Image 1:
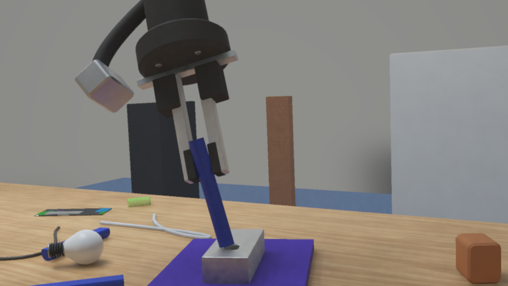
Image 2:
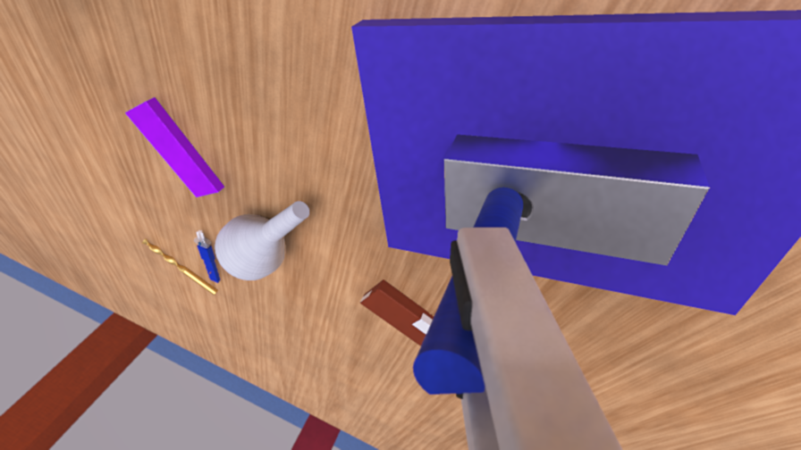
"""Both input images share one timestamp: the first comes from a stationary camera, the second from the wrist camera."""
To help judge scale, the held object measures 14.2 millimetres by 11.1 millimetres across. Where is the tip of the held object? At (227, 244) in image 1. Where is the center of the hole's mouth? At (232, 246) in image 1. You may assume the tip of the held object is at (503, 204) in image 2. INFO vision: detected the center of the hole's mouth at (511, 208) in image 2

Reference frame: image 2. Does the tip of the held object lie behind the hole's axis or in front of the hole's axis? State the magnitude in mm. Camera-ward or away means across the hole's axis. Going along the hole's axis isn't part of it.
In front, 3 mm

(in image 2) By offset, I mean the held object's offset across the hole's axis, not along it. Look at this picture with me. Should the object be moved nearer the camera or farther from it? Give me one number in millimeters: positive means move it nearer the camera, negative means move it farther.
-3 mm

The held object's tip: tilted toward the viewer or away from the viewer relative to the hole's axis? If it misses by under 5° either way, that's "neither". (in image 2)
Away

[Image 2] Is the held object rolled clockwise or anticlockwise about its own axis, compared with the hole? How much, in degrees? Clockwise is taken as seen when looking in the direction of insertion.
Anticlockwise, 27°

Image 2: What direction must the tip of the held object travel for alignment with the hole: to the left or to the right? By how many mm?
Right, 3 mm

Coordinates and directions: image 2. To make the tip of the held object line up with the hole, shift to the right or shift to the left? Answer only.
Right
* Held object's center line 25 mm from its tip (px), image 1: (219, 213)
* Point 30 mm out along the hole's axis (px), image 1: (231, 209)
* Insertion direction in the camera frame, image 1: [0.04, 0.99, 0.09]
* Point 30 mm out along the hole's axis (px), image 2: (497, 262)
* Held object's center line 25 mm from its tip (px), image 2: (493, 234)
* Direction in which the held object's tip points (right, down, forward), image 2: [0.36, -0.45, 0.82]
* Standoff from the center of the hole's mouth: 3 mm
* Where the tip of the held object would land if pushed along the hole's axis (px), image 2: (504, 200)
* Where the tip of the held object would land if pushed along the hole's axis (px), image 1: (228, 247)

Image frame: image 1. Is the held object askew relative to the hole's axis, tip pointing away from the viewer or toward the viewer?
Toward

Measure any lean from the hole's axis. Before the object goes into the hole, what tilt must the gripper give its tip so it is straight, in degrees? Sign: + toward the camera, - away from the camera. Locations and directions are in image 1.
-4°
